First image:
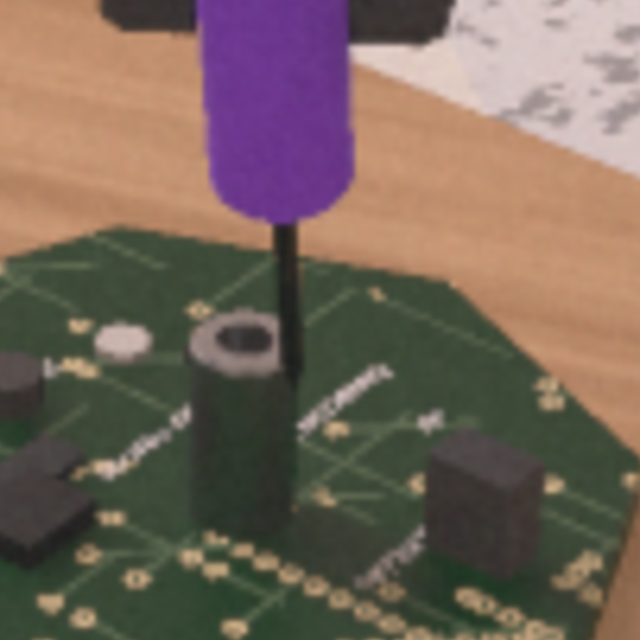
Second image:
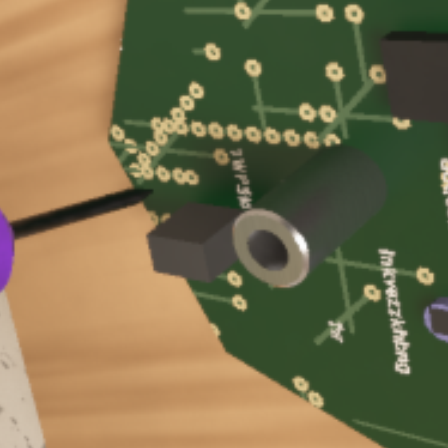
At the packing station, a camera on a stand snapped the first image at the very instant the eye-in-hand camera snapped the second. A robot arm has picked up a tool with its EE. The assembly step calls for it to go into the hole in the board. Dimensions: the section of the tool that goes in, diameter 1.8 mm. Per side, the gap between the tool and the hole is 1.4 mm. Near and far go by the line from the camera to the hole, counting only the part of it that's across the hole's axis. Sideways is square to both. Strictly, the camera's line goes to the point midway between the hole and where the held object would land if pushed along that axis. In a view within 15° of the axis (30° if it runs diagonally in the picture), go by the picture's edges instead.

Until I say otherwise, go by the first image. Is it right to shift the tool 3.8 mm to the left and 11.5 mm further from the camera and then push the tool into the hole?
Not yet. Tilt the tool's tail end 3 deg to the right and 14 deg further from the camera, pivoting on its tip. Then make that move, and push it straight in.
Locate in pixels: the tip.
(293, 388)
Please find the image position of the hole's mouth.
(245, 339)
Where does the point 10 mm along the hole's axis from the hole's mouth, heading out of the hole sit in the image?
(247, 230)
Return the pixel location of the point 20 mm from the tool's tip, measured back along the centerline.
(283, 203)
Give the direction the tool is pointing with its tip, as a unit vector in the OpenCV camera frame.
[0.06, 0.70, 0.71]
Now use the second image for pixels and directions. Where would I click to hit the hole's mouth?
(267, 250)
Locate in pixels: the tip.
(152, 191)
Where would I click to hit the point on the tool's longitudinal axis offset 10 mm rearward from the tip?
(81, 211)
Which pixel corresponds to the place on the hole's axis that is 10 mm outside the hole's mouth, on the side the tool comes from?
(211, 298)
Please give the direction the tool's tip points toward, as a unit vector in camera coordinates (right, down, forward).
[0.80, -0.15, 0.57]
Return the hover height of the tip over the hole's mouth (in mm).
3.5 mm
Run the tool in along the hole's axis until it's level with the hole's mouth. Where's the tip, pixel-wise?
(172, 176)
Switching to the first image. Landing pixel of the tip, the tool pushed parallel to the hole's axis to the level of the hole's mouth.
(292, 426)
